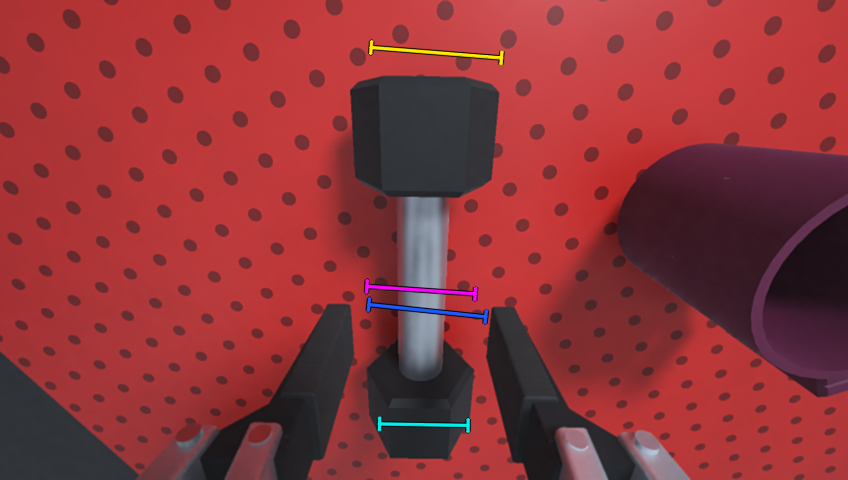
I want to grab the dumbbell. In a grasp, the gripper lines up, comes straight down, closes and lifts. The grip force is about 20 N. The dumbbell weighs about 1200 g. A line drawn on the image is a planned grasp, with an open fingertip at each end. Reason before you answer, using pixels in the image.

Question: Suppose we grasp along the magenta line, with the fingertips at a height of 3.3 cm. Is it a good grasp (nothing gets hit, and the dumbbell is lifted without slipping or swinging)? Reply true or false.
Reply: Open fingertips: (366, 286) and (475, 293)
Way in: clear.
The fingers overlap it by 0.5 cm from their tips.
They meet a corner or a slope.
That's too steep for friction to hold.
Answer: false
